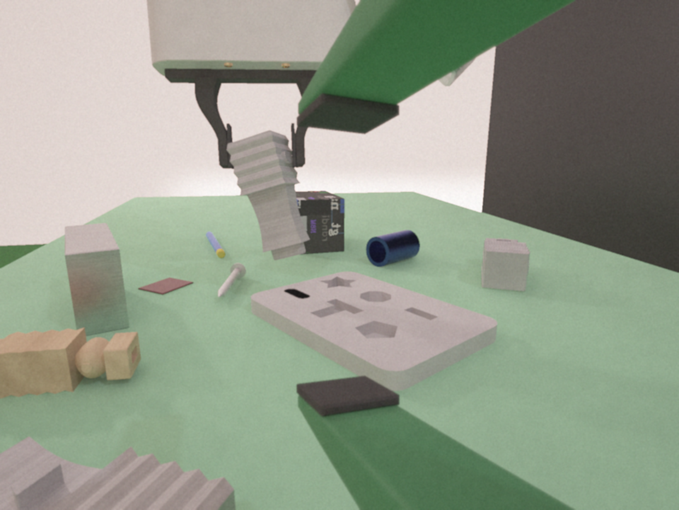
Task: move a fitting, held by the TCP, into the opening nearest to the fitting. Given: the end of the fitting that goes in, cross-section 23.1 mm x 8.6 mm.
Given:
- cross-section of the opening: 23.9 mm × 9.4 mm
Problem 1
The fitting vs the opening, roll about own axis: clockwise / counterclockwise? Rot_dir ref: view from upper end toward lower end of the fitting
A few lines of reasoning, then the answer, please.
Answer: Across its lower end, its midline runs from (275, 260) to (304, 252)
Matched to the opening, that would run from (281, 257) to (298, 255)
So it's rolled about 38° counterclockwise
Final answer: Counterclockwise
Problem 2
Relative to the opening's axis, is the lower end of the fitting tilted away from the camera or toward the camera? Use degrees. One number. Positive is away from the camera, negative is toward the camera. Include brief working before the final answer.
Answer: If it were straight, the fitting would be seen about 75° from end-on
It's seen about 87° from end-on
Its upper end leans 87 - 75 = 12° away from the camera, so its lower end points toward the camera
Final answer: -12
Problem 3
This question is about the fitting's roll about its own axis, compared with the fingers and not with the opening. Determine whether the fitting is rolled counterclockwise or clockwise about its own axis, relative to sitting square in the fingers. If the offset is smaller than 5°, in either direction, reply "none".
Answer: Clockwise
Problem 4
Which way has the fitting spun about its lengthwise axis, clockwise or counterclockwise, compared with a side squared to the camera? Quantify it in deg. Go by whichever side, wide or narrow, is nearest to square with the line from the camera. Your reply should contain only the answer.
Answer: Clockwise, 21°
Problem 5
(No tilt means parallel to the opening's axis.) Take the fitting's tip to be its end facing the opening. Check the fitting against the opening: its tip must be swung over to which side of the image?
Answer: Left
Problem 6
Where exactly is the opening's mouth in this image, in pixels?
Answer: (296, 293)
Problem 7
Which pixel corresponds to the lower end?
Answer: (289, 256)
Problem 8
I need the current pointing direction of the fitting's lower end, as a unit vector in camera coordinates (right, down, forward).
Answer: [0.26, 0.96, 0.09]
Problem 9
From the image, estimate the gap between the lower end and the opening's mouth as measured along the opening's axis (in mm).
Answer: 24.7 mm
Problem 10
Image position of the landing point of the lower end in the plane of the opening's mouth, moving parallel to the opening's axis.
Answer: (290, 291)
